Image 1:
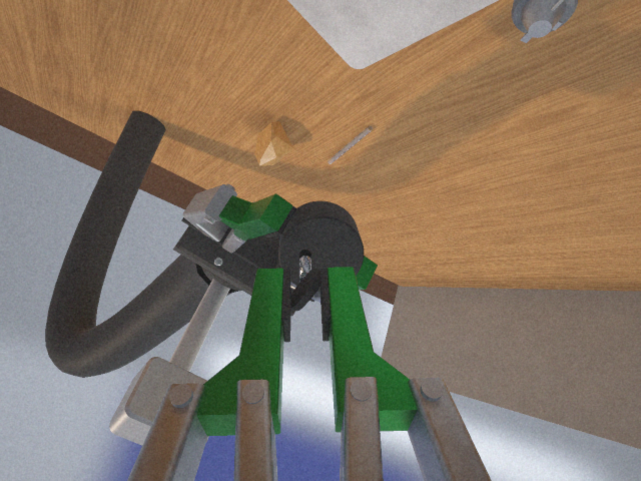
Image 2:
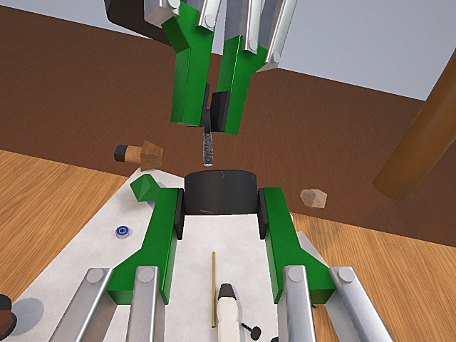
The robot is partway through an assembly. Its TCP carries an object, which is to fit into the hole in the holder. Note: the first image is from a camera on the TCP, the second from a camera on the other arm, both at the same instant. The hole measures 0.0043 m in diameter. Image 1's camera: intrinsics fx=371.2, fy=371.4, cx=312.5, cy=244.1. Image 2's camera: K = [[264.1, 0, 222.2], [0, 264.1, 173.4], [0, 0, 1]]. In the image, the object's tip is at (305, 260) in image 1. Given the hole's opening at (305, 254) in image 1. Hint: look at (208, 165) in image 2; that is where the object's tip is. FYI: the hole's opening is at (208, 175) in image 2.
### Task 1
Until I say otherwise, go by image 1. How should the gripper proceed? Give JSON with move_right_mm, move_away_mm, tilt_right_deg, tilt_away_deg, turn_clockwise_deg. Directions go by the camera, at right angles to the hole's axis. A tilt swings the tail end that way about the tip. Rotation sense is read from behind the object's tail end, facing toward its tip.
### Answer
{"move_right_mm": -0.1, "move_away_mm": 0.0, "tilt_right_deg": 0, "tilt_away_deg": 0, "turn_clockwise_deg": 0}
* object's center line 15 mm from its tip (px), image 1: (305, 283)
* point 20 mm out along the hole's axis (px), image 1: (305, 284)
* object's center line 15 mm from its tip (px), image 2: (207, 130)
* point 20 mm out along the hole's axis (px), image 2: (207, 129)
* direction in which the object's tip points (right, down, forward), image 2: [0.03, 0.98, -0.18]
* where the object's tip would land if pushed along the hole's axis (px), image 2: (208, 175)
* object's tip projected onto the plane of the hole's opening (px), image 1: (305, 254)
